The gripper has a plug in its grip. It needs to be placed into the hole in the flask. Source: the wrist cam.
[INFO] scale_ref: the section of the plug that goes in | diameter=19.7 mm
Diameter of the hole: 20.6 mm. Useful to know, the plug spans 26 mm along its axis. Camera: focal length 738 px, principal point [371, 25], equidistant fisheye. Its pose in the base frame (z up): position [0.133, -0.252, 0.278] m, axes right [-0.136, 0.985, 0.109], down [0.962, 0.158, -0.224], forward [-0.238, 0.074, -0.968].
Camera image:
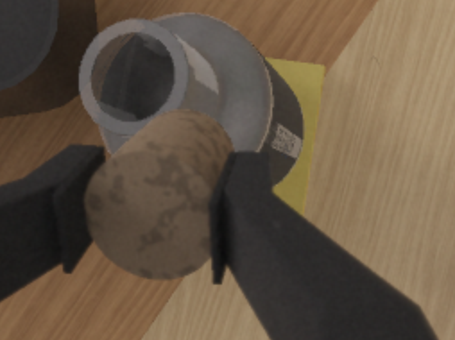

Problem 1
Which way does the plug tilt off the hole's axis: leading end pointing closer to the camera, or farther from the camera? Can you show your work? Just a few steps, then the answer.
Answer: Leading end at [186, 157]
20 mm back along its center line: [160, 201]
If it were straight, that would be at [149, 147]
The difference has a component of 26.6 px closer to the camera
At about 6.2 px/mm, that's 26.6 / 6.2 = 4.3 mm
Its tail end leans asin(4.3 / 20) = 12° that way, so its leading end points farther from the camera
Answer: Farther

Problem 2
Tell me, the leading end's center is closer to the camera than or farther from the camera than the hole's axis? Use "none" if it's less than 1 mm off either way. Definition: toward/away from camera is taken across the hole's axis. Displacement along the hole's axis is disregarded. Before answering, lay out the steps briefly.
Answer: Leading end at [186, 157], hole at [131, 76]
Gap along the axis ≈ 28.3 mm
Pushed straight in, it lands at [223, 166]
Its miss has a component of 118.3 px closer to the camera
Scale that way ≈ 4.29 px/mm
Offset = 118.3 / 4.29 = 27.6 mm
Answer: Closer

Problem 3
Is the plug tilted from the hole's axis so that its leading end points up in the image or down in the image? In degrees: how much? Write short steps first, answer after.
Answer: Leading end at [186, 157]
20 mm back along its center line: [160, 201]
If it were straight, that would be at [149, 147]
The difference has a component of 45.7 px down in the image
At about 6.45 px/mm, that's 45.7 / 6.45 = 7.1 mm
Its tail end leans asin(7.1 / 20) = 21° that way, so its leading end points up in the image
Answer: 21° up

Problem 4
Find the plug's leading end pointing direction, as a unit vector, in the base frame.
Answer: [-0.39, 0.01, -0.92]

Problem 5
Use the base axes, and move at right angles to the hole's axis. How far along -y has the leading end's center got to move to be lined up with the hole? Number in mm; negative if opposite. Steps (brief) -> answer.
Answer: Move down in the image ≈ -10.7 mm, along [0.98, -0.22, -0.03]
Move farther from the camera ≈ 27.6 mm, along [-0.22, -0.97, -0.15]
y: -10.7 × -0.22 + 27.6 × -0.97 = -24.4 mm
Answer: 24.4

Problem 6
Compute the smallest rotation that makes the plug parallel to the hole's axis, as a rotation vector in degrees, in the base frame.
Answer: [8, -23, -3]
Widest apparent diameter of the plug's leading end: 100 px
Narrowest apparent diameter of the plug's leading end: 91 px
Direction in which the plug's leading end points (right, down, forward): [-0.04, -0.17, 0.98]
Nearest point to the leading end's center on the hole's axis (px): [81, 49]
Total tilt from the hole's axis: 24°
